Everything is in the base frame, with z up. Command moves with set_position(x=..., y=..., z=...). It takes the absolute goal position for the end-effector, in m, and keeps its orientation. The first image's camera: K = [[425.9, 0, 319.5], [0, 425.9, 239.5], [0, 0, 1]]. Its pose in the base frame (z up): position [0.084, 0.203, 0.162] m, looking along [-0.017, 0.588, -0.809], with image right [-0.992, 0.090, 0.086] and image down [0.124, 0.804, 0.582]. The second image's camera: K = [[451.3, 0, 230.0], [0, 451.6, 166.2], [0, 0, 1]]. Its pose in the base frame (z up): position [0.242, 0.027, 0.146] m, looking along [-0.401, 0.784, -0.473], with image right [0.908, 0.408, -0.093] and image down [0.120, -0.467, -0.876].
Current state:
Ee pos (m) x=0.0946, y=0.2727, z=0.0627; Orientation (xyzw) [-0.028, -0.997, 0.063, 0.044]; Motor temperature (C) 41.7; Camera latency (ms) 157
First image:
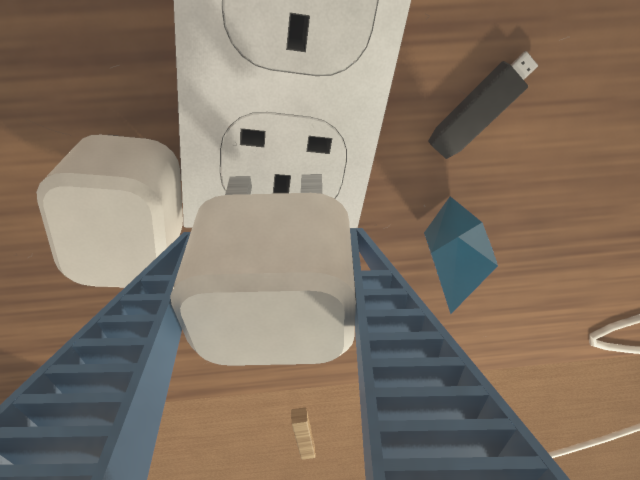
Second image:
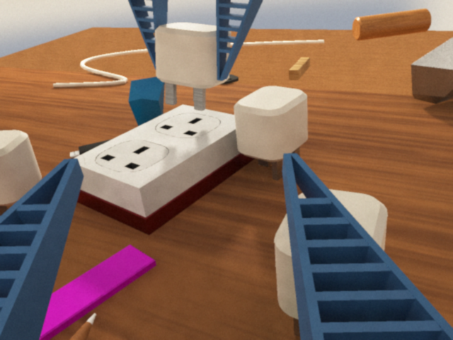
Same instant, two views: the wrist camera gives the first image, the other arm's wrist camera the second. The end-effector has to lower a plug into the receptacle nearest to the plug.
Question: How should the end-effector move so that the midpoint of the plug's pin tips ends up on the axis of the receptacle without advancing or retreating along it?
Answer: set_position(x=0.0921, y=0.2665, z=0.0627)
